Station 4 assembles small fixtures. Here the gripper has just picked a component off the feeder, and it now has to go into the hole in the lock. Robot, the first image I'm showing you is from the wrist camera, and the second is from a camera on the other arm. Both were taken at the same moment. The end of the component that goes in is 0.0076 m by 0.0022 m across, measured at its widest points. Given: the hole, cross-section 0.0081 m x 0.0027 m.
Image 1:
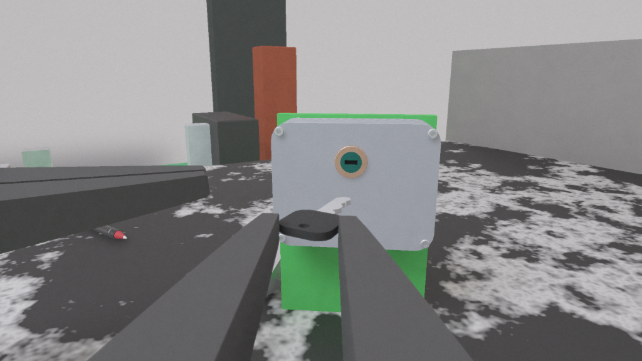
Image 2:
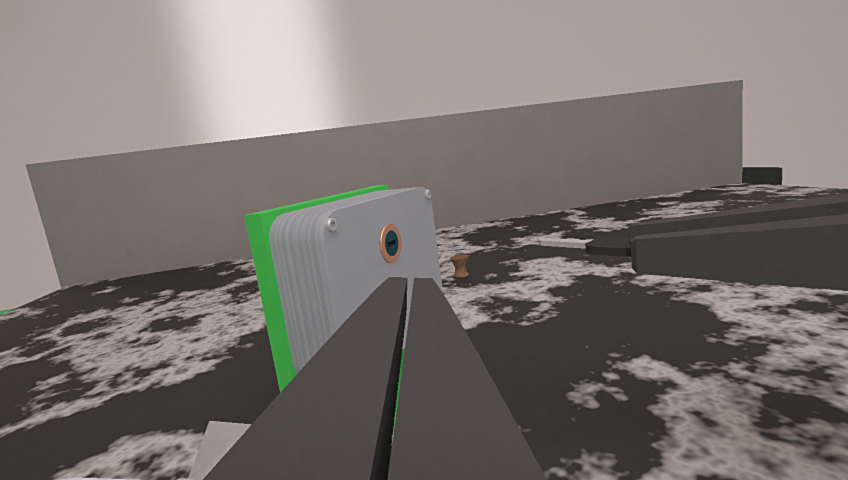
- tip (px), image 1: (346, 199)
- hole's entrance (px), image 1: (351, 162)
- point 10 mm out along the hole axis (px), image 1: (350, 165)
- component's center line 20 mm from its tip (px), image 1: (328, 212)
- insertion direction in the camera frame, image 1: [0.10, -0.25, 0.96]
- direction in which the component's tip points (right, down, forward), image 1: [0.43, -0.22, 0.88]
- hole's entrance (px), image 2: (391, 243)
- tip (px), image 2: (539, 241)
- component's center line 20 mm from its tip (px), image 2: (582, 243)
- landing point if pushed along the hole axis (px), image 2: (392, 244)
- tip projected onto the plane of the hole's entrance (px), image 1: (351, 163)
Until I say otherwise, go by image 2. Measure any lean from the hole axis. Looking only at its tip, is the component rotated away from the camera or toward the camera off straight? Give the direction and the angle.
Away from the camera, 19°
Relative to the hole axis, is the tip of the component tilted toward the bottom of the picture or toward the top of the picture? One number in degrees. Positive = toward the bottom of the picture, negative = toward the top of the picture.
-4
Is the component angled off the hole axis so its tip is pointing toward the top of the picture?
yes
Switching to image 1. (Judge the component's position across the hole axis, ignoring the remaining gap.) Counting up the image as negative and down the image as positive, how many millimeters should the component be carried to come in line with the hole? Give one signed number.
-0.9 mm
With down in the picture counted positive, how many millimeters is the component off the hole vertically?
0.9 mm
